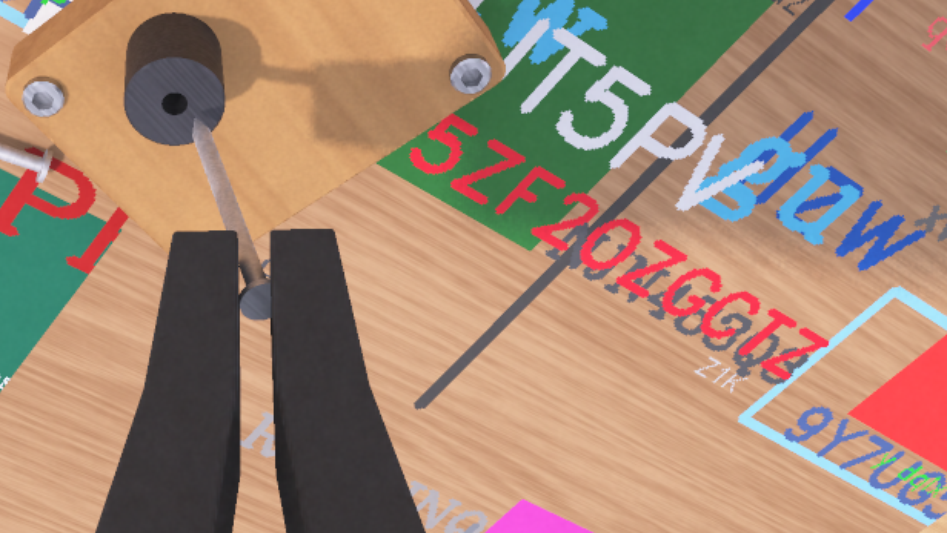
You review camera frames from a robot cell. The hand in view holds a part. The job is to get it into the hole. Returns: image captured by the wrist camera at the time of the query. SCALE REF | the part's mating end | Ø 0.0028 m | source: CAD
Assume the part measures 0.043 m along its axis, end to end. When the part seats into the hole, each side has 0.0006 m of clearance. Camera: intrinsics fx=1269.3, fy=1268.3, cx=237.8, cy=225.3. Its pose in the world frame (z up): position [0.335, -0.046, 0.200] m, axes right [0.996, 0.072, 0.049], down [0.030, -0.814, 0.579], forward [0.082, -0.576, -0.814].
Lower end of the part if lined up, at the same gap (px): (174,111)
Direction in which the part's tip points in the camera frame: [-0.23, -0.61, 0.76]
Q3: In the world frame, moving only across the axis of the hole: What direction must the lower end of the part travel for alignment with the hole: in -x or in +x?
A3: -x
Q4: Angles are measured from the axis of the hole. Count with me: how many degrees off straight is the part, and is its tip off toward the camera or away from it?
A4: 3 degrees, toward the camera.
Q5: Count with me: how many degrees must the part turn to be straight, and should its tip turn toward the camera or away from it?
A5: 3 degrees, away from the camera.
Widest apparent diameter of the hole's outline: 26 px
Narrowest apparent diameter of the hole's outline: 22 px
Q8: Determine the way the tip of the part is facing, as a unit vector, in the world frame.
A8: [-0.18, 0.04, -0.98]
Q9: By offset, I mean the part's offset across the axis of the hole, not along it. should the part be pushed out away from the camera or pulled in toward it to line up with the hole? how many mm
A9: pulled in toward the camera, 1.4 mm
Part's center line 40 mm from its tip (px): (258,287)
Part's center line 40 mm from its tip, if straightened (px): (202,278)
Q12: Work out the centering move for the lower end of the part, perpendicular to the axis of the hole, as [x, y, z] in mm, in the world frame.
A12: [-3.3, 1.1, 0.0]
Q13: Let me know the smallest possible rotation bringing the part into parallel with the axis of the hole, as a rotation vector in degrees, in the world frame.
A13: [-2, -11, 0]
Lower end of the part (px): (195,118)
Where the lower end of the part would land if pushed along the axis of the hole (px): (195,111)
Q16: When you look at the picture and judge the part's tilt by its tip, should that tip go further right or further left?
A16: The tip should go further right.
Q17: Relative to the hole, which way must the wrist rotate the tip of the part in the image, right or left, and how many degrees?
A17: Right, 10 degrees
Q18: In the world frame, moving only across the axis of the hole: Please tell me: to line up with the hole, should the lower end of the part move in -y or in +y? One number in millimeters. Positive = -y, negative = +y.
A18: -1.1
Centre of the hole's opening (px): (174,103)
